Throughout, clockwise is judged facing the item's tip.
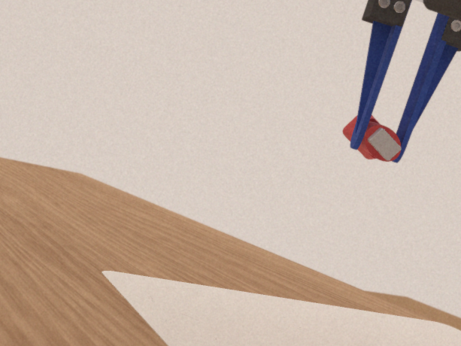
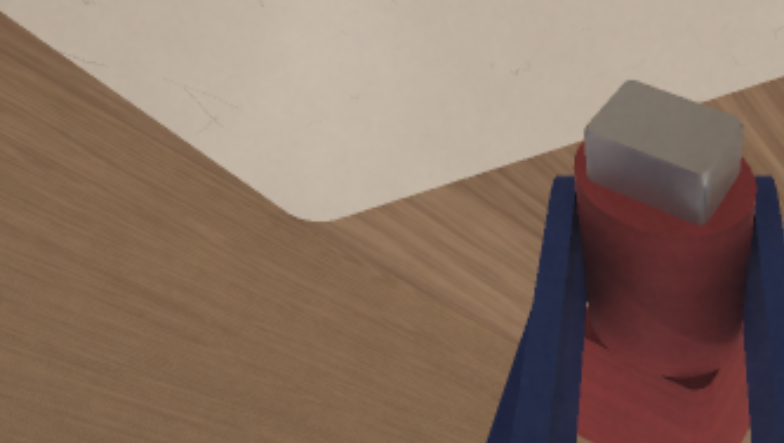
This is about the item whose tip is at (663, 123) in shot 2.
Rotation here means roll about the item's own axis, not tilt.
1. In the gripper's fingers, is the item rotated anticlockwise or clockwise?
Clockwise

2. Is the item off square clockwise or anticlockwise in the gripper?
Clockwise
